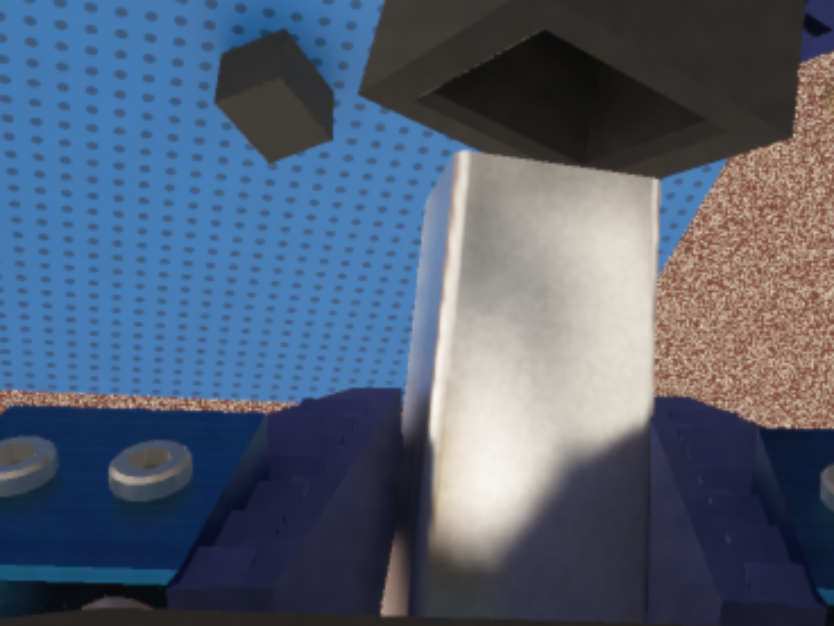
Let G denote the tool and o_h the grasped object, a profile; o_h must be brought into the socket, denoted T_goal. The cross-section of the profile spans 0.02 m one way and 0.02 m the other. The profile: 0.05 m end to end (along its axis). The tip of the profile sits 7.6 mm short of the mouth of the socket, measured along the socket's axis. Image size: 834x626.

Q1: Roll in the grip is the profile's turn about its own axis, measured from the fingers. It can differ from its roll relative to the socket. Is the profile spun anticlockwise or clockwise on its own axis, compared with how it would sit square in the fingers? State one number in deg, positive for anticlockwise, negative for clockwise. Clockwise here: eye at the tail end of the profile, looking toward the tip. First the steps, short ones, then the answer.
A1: Across its tip, its midline runs from [438, 179] to [630, 205]
Square in the fingers, that would run from [437, 186] to [635, 199]
So it's rolled about 15° clockwise
Answer: -15
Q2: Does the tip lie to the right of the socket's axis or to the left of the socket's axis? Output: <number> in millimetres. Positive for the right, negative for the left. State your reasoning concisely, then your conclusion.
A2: Tip at [536, 192], socket at [565, 115]
Gap along the axis ≈ 7.6 mm
Pushed straight in, it lands at [549, 125]
Its miss has a component of 13.8 px to the left
Scale that way ≈ 9.75 px/mm
Offset = 13.8 / 9.75 = 1.4 mm
Answer: -1.4
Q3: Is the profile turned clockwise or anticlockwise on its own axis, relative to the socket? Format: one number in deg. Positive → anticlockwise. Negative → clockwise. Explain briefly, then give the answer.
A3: Across its tip, its midline runs from [438, 179] to [630, 205]
Matched to the socket, that would run from [451, 170] to [612, 213]
So it's rolled about 21° anticlockwise
Answer: +21
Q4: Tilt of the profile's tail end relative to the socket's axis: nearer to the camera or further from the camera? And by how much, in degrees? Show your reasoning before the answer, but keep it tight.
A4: If it were straight, the profile would be seen about 69° from end-on
It's seen about 74° from end-on
Its tail end leans 74 - 69 = 5° further from the camera, so its tip points nearer to the camera
Answer: 5° further
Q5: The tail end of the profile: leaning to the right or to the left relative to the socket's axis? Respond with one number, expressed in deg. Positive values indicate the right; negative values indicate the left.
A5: +7
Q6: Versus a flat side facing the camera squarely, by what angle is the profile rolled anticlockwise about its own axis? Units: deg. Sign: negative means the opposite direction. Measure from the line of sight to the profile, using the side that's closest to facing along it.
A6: -13
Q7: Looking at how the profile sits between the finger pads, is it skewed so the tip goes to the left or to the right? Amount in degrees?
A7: 2° right
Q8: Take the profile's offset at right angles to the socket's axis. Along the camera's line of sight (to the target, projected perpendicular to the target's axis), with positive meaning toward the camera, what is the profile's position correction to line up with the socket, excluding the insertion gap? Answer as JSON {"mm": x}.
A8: {"mm": 3.1}
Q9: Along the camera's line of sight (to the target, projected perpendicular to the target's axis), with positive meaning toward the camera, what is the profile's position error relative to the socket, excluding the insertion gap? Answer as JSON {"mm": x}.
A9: {"mm": -3.1}
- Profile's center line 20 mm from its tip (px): [522, 395]
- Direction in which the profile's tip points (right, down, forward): [0.06, -0.95, 0.31]
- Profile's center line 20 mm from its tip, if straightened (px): [497, 389]
